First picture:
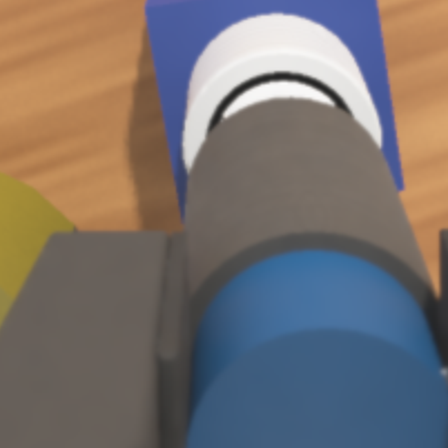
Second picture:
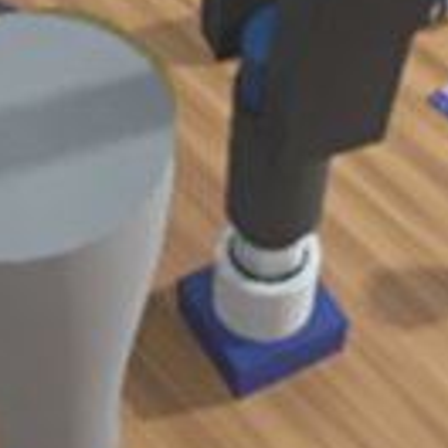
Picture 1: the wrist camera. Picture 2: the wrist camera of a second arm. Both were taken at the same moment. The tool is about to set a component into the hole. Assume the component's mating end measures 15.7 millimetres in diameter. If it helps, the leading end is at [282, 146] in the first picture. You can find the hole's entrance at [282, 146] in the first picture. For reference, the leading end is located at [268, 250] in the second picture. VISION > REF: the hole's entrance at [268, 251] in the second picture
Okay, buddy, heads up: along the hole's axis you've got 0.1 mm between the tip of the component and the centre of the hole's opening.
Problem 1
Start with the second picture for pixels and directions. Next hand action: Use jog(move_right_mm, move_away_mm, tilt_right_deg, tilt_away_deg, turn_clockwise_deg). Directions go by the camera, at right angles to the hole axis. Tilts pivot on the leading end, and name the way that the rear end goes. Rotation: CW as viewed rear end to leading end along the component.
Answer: jog(0.0, 0.0, 0, 0, 0)
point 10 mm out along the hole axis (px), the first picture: [286, 174]
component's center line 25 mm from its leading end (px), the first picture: [293, 226]
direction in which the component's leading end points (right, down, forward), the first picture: [0.01, -0.16, 0.99]
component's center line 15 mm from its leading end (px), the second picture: [272, 209]
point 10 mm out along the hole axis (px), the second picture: [271, 224]
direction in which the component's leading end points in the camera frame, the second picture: [0.01, 0.57, 0.82]
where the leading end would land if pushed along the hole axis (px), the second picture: [268, 251]
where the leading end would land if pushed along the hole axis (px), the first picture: [282, 146]
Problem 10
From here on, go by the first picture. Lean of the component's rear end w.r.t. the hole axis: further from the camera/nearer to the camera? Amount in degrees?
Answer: 0°
